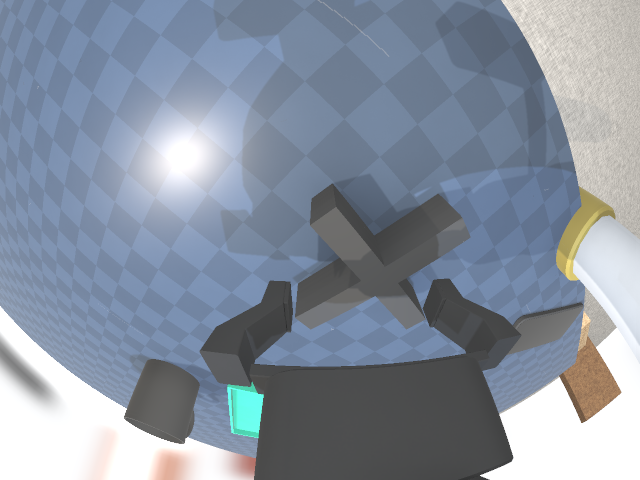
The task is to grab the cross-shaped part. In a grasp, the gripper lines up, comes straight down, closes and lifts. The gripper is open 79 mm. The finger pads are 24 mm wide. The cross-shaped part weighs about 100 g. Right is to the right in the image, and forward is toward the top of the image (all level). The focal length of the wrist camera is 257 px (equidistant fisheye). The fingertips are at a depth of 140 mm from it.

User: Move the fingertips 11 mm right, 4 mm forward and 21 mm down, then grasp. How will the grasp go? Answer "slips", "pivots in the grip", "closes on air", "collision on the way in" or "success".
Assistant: success

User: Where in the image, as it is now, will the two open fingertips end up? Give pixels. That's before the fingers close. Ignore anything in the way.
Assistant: (312, 268) and (434, 267)

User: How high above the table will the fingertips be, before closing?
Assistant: 21 mm

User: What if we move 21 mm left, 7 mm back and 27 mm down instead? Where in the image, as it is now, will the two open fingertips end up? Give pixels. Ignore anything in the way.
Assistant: (264, 275) and (383, 275)

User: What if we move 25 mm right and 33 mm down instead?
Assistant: (333, 261) and (443, 260)

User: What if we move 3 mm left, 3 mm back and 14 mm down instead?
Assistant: (288, 284) and (414, 283)

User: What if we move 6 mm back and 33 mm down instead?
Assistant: (296, 269) and (410, 268)
